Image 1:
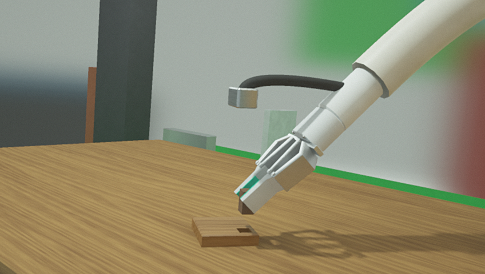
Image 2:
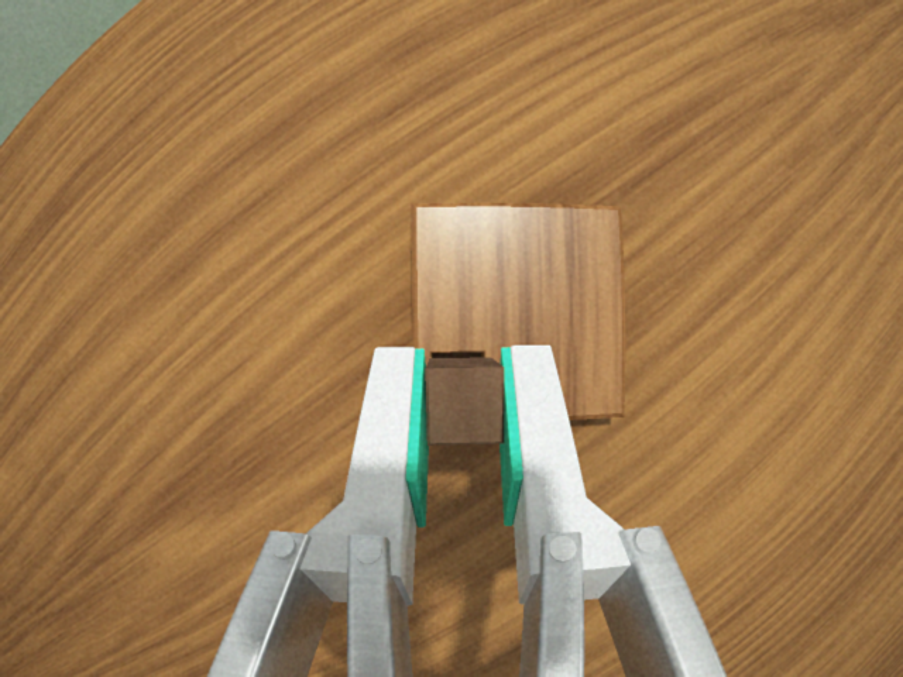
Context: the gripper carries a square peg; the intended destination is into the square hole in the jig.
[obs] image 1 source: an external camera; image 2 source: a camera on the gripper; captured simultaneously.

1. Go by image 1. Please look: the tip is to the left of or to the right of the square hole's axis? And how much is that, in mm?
0.0 mm

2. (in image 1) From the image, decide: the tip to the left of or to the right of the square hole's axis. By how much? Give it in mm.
0.0 mm
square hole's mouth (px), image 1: (244, 230)
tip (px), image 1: (246, 212)
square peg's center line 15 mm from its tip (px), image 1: (247, 201)
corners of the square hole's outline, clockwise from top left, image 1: (236, 228), (248, 227), (252, 232), (239, 232)
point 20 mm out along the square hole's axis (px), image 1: (245, 214)
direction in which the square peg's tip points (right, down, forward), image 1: [-0.08, 0.99, 0.10]
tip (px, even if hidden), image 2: (460, 388)
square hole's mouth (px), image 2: (458, 378)
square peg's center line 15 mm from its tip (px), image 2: (463, 396)
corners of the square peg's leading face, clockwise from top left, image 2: (431, 360), (488, 359), (489, 415), (433, 416)
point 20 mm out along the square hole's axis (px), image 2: (460, 386)
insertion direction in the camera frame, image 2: [-0.02, -0.03, 1.00]
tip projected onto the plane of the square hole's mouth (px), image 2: (458, 378)
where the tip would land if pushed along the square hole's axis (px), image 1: (244, 230)
